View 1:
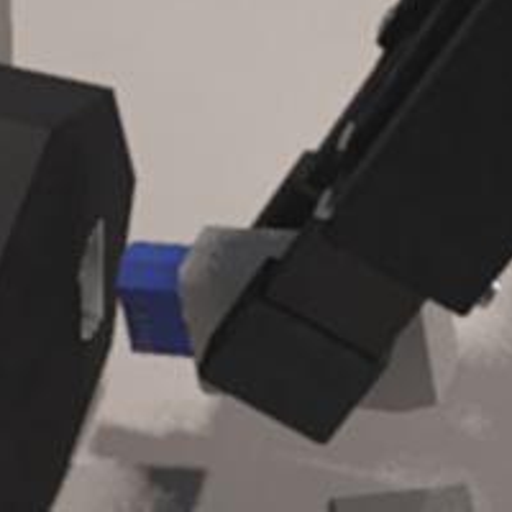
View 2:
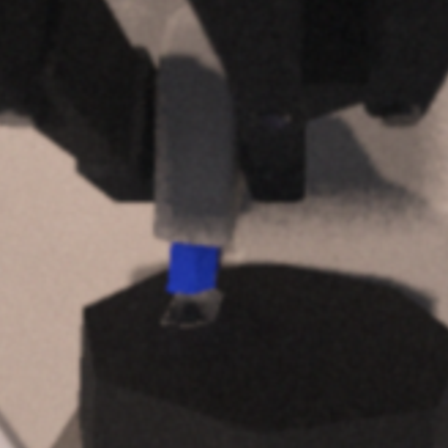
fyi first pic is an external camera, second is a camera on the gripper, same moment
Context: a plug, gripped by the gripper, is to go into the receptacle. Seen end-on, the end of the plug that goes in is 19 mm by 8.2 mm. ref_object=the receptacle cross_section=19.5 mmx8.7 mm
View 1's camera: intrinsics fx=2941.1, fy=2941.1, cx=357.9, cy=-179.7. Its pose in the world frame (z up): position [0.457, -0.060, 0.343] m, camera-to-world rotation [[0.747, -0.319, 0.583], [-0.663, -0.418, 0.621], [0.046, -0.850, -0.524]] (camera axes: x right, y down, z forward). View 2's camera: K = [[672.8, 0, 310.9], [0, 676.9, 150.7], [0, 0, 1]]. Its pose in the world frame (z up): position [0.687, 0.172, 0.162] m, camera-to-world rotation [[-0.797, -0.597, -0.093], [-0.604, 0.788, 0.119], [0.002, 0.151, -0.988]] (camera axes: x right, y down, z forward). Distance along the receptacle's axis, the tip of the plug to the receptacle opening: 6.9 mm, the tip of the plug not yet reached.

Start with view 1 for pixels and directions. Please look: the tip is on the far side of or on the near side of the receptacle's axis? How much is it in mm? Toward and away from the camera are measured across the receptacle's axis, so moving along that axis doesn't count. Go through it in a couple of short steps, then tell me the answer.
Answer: View 1: tip at (132, 303), receptacle at (91, 286)
View 2: tip at (198, 269), receptacle at (195, 305)
Let g be the gap along the axis, d the offset away from view 1's camera, and s the offset downward in view 1
s ≈ 1.2 mm
In view 1 it looks 6.9 mm out along the axis: 0.96 g + 0.27 d = 6.9
In view 2 it looks 0.2 mm across the axis (right is positive): -0.63 d + 0.78 s = 0.2
Solving: g = 6.9 mm, d = 1.2 mm
Answer: far side, 1.2 mm
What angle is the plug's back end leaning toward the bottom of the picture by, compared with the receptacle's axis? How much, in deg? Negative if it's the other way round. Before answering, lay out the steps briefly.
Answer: Tip at (132, 303)
50 mm back along its center line: (432, 329)
If it were straight, that would be at (435, 374)
The difference has a component of 43.6 px toward the top of the picture
At about 6.58 px/mm, that's 43.6 / 6.58 = 6.6 mm
Its back end leans asin(6.6 / 50) = 8° that way, so its tip points toward the bottom of the picture
Answer: -8
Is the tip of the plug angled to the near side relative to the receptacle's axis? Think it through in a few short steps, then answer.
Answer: If it were straight, the plug would be seen about 75° from end-on
It's seen about 67° from end-on
Its back end leans 75 - 67 = 8° to the near side, so its tip points to the far side
Answer: no
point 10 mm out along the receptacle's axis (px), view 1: (150, 299)
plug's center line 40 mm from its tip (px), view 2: (209, 76)
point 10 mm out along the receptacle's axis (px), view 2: (198, 257)
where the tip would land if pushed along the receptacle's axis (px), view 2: (196, 301)
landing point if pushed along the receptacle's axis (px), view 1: (91, 294)
